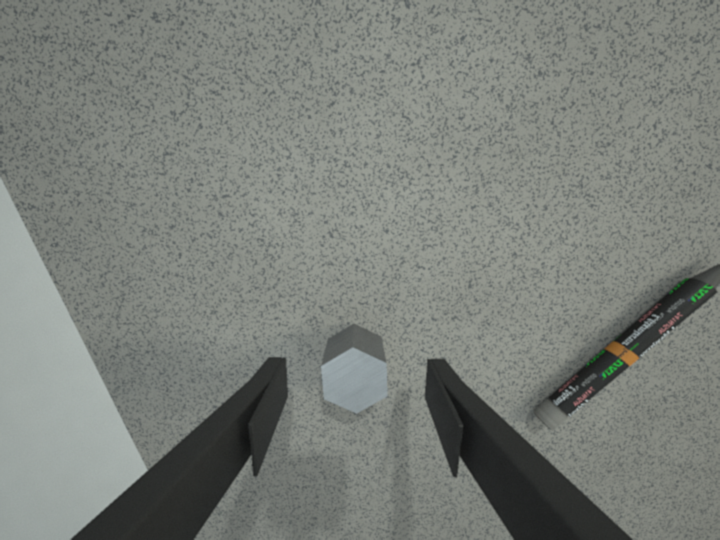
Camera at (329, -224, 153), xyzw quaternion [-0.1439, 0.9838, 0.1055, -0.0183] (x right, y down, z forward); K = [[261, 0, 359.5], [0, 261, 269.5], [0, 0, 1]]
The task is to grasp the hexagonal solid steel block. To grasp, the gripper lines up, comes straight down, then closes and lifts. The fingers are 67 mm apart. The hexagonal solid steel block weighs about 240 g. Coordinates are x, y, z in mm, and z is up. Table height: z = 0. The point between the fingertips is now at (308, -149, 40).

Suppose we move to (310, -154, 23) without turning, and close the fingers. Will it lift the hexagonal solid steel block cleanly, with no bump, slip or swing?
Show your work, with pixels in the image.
Open fingertips: (293, 349) and (416, 350)
Their height above the table: 23 mm
Way in: clear.
The fingers overlap it by 7 mm from their tips.
Width at the pads: 33 mm
Once gripped, the pads press on it head-on.
Weight: about 240 g
Center of mass: (355, 365), 11 mm horizontally from the middle of where it's gripped
The pads can hold that.
Answer: Yes.
